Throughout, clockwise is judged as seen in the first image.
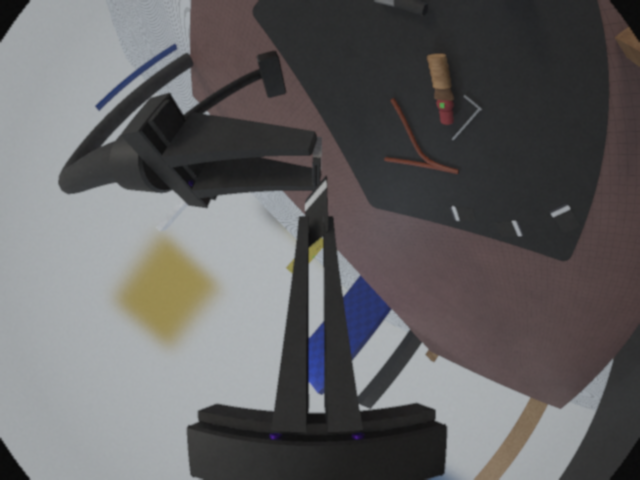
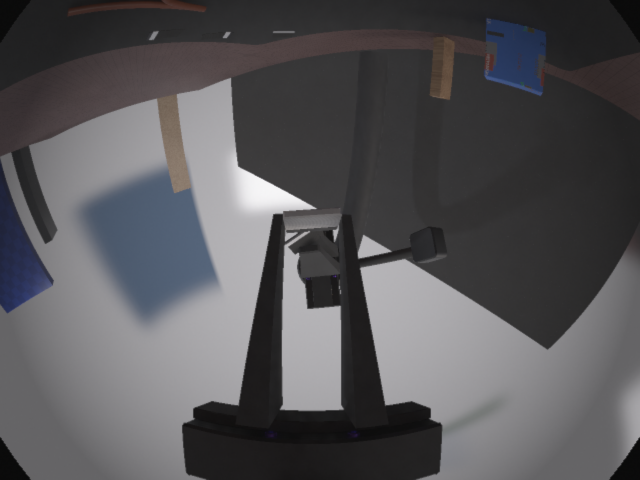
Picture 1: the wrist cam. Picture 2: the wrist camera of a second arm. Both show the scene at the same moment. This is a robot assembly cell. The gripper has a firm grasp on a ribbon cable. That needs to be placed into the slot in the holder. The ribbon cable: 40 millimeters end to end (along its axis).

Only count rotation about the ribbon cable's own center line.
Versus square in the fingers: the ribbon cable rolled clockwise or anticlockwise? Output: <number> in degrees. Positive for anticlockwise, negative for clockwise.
-29
